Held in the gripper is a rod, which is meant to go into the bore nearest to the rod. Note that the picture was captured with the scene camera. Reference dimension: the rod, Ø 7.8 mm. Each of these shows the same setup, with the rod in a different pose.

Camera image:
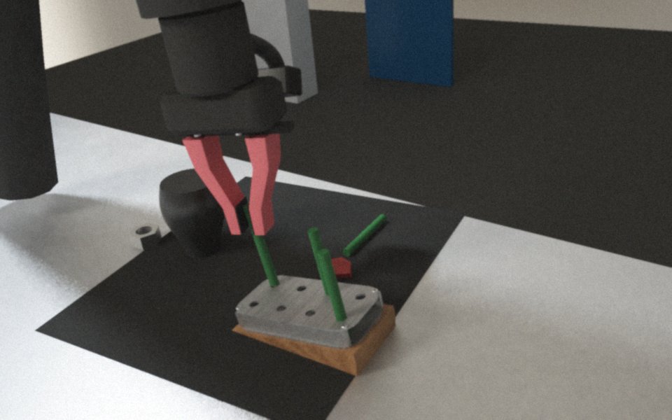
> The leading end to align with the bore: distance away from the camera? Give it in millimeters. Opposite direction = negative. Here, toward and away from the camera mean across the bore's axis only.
0.0
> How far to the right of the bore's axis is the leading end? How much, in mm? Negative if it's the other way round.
0.0
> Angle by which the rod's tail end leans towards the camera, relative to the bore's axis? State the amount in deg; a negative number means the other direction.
-9
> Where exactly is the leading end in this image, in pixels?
(274, 284)
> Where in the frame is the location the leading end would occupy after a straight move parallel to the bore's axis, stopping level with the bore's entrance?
(275, 284)

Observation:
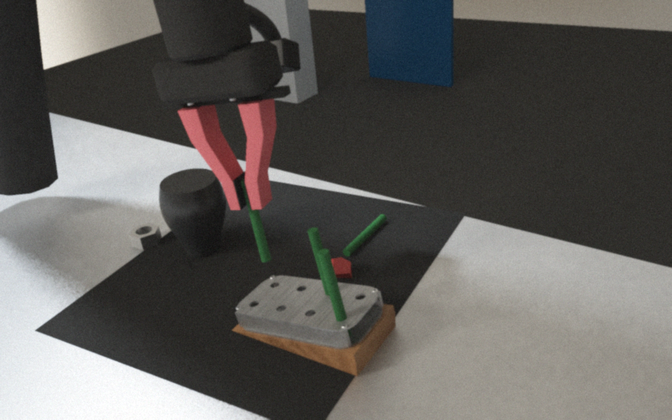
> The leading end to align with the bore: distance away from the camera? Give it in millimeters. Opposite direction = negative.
+1.4
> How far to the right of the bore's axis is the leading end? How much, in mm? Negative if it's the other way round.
-0.5
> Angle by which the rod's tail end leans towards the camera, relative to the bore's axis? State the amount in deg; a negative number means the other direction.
0
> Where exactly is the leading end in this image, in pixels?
(266, 259)
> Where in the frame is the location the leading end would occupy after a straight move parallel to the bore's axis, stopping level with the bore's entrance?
(274, 285)

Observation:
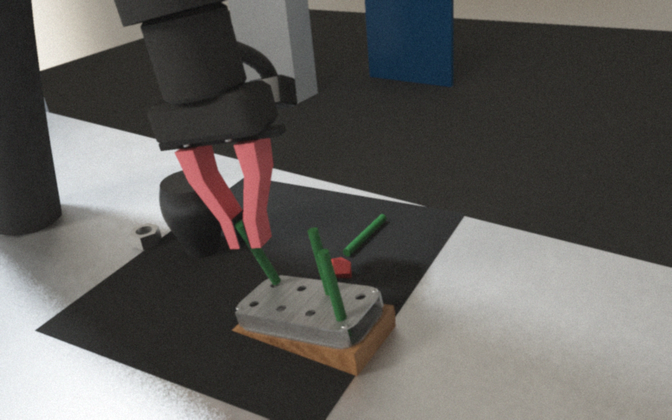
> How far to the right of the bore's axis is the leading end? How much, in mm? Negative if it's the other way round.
+2.0
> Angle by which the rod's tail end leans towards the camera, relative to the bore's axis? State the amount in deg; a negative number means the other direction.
+17
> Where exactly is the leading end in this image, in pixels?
(276, 281)
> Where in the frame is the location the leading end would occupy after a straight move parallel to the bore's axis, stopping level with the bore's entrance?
(277, 284)

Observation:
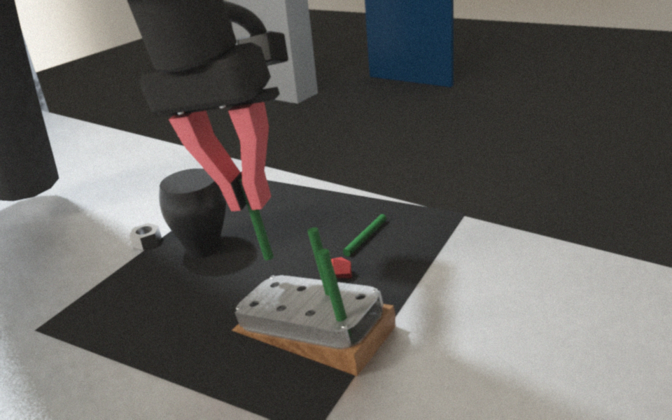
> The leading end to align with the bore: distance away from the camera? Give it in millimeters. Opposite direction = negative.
-2.9
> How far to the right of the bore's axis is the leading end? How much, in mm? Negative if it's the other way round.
+2.0
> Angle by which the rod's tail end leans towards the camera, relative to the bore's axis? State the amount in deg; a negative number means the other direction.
0
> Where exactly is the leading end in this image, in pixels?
(268, 257)
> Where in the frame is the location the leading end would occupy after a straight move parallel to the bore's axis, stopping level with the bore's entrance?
(276, 282)

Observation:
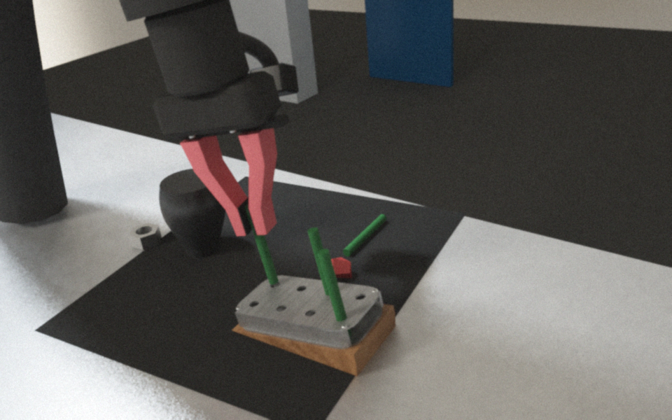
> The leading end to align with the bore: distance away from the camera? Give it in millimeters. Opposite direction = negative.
0.0
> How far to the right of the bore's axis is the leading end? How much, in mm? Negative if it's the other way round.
0.0
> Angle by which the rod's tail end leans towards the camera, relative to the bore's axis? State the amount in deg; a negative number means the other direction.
0
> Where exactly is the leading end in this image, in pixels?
(274, 281)
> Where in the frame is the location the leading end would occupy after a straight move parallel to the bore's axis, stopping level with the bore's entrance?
(275, 284)

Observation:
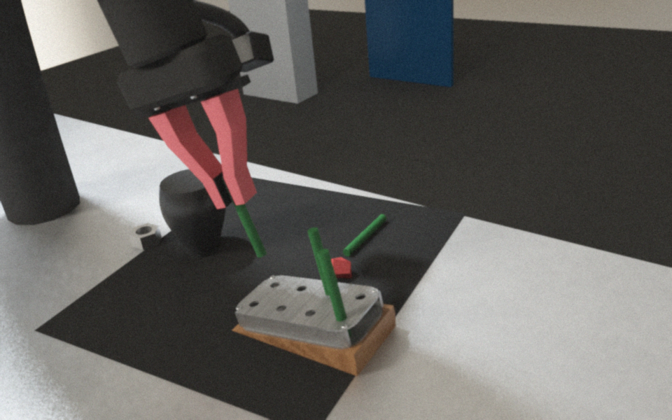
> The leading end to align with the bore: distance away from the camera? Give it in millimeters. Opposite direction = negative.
+3.2
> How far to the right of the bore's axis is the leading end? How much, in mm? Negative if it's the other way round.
-2.4
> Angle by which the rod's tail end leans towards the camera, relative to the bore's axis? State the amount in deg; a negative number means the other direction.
-4
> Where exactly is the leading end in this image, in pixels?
(262, 254)
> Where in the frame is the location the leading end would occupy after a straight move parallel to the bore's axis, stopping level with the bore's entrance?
(272, 287)

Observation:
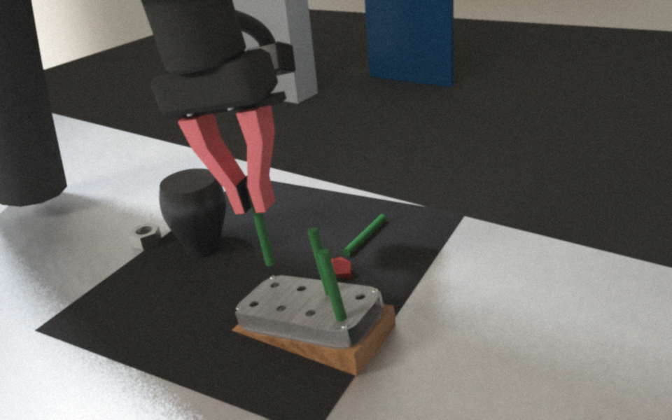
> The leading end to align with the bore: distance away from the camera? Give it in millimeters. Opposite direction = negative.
-3.5
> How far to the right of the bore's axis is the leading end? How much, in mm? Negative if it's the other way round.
+1.8
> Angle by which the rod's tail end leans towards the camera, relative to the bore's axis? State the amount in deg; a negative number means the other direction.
-7
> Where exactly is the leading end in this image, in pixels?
(270, 264)
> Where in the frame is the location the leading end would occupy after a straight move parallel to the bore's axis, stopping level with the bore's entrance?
(276, 282)

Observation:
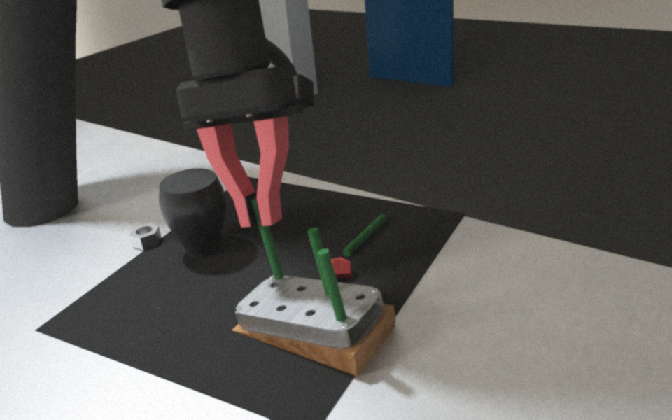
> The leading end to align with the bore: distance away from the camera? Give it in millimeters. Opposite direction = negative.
-2.4
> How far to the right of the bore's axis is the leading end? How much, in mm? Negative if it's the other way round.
+5.2
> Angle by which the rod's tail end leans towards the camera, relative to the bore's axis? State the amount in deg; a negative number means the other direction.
-7
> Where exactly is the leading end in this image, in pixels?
(279, 277)
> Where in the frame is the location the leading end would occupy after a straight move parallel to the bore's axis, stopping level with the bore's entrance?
(280, 281)
